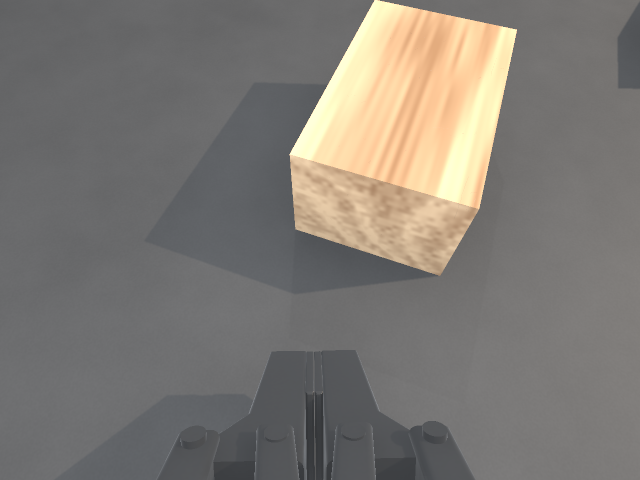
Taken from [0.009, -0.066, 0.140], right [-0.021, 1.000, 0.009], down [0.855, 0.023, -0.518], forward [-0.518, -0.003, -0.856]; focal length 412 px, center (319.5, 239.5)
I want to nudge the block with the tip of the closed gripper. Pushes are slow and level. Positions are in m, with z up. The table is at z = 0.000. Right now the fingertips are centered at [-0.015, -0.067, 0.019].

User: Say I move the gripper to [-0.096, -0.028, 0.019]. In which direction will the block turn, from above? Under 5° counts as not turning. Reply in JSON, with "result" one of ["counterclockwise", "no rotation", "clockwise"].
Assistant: {"result": "counterclockwise"}

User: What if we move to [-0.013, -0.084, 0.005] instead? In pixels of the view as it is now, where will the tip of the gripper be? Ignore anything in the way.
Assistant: [260, 405]

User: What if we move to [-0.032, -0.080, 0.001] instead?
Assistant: [278, 348]
